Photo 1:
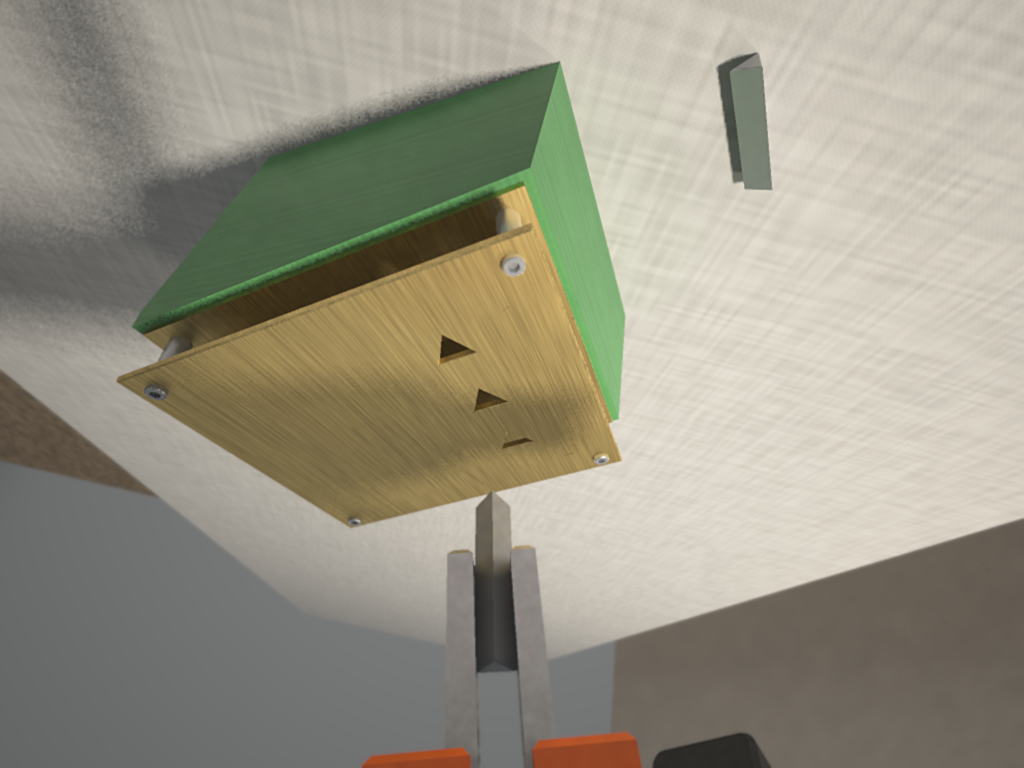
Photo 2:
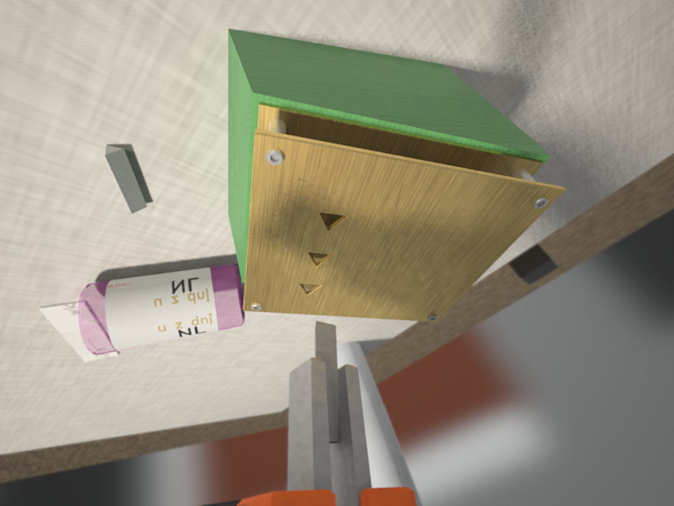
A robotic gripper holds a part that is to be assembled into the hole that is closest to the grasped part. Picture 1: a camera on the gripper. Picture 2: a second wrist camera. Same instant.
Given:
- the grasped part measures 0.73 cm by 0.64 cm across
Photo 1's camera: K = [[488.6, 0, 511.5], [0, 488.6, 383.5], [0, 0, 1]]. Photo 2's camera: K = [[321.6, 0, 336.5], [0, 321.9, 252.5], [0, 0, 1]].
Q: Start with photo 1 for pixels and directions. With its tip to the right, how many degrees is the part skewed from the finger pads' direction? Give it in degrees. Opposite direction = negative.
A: 2.1
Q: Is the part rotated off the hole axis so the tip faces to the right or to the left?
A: Right
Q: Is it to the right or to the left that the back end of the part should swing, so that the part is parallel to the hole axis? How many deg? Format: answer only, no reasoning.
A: Right, 2.1°
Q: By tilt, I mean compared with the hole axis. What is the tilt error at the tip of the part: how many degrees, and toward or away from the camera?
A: 6.2° away from the camera
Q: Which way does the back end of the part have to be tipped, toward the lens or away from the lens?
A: Away from the lens
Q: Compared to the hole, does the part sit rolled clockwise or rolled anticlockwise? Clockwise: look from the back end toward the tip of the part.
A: Clockwise
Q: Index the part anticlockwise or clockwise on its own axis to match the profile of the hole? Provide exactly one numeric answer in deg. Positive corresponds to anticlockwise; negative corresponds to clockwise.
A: 21.1
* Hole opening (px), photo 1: (487, 401)
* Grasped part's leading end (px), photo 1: (492, 500)
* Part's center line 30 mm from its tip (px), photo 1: (494, 656)
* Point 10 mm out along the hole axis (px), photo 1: (489, 435)
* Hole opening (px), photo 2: (319, 258)
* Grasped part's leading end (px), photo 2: (322, 324)
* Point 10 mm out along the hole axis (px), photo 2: (320, 281)
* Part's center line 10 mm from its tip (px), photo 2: (322, 357)
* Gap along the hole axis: 2.65 cm
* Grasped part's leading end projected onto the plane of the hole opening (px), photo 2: (318, 258)
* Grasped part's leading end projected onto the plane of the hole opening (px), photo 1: (487, 401)
